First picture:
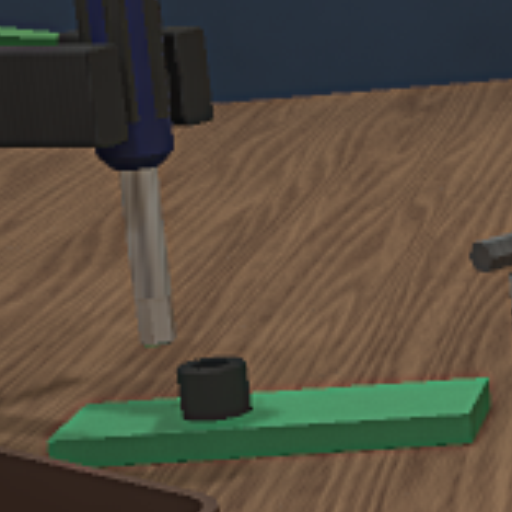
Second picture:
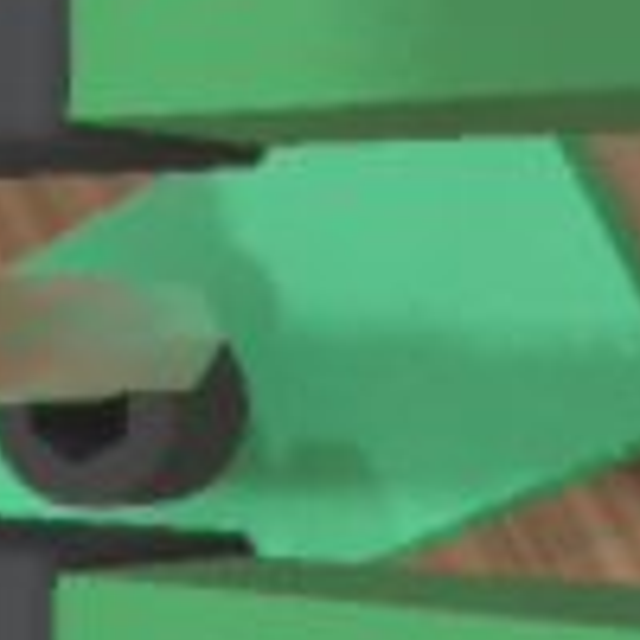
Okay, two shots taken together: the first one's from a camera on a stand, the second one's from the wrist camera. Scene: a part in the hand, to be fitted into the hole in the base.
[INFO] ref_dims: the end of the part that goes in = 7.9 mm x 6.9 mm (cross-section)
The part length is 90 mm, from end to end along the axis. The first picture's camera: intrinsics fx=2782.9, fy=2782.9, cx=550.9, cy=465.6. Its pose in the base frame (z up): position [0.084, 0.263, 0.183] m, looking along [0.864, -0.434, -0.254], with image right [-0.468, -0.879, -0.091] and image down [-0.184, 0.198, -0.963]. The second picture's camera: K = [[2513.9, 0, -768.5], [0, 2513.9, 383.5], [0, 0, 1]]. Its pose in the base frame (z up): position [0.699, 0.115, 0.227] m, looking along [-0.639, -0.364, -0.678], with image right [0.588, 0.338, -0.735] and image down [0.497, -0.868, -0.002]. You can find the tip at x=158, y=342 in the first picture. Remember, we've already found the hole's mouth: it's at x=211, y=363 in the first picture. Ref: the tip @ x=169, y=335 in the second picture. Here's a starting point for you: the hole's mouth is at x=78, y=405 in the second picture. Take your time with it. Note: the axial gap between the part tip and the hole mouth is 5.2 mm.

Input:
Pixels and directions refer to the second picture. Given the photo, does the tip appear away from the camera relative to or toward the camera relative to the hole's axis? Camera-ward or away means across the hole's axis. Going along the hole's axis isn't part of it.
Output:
Toward

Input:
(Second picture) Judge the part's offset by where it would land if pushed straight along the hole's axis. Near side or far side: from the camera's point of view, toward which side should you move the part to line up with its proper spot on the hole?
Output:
Far side

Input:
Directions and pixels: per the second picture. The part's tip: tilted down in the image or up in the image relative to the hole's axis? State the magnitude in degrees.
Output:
Up, 1 deg

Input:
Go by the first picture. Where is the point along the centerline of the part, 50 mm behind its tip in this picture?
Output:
x=129, y=102

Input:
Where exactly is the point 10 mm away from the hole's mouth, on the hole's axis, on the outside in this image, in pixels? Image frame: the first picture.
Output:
x=205, y=316

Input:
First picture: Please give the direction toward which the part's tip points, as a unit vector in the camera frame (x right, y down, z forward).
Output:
[0.09, 0.97, 0.24]

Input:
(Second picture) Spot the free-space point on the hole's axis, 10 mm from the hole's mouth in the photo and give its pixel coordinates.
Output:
x=3, y=405

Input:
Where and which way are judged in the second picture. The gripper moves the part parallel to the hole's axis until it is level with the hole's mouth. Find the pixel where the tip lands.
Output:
x=206, y=336

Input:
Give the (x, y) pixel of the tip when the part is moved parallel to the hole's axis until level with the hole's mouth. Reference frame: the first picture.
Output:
x=161, y=367

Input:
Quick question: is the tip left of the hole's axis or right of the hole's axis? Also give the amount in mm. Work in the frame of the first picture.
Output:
Left, 10 mm

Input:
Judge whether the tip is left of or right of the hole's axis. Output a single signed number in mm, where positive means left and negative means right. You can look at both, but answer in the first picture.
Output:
10
